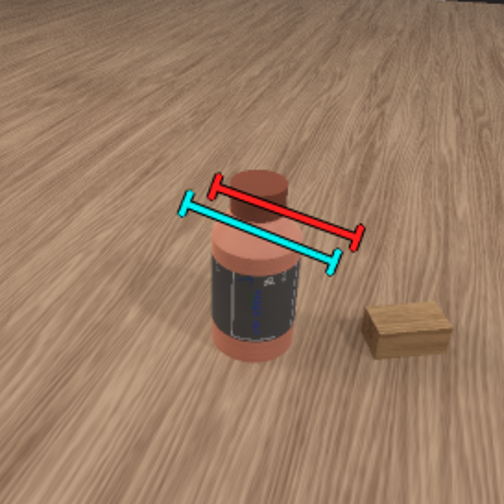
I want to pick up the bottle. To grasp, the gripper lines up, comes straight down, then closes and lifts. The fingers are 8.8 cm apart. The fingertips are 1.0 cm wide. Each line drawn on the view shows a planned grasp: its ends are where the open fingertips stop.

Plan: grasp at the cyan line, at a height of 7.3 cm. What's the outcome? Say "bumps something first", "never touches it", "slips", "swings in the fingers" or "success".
success
